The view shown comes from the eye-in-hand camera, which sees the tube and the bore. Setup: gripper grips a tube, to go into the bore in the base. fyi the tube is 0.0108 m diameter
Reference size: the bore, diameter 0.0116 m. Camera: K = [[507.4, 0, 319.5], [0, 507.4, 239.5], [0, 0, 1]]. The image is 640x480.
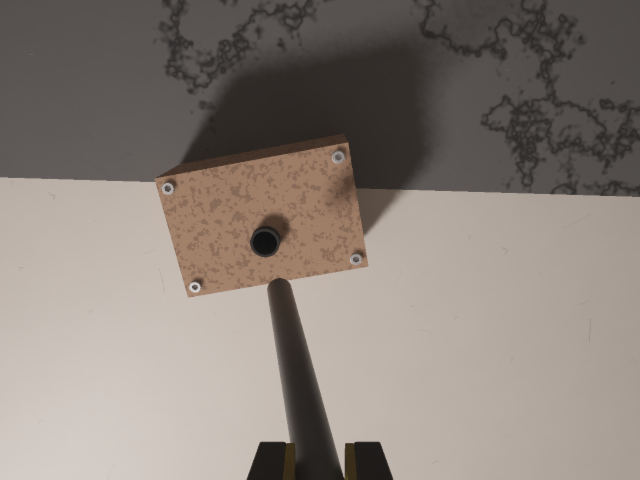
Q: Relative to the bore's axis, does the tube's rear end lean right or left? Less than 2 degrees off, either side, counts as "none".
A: Right
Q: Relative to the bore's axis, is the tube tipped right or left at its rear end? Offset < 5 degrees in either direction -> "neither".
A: Right
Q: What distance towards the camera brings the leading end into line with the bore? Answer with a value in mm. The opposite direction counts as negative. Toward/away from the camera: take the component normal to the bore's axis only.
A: +11
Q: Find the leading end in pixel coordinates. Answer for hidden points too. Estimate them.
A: [279, 289]
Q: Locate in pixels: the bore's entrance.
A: [264, 243]
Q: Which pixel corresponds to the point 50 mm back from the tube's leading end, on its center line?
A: [291, 345]
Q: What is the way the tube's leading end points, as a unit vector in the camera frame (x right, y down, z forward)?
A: [-0.16, -0.29, 0.94]
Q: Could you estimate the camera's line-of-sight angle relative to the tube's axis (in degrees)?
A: 23 degrees
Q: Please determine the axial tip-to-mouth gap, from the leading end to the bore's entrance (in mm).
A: 25 mm
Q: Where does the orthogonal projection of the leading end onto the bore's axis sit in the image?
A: [258, 260]
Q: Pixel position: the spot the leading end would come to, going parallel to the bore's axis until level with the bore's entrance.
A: [283, 269]
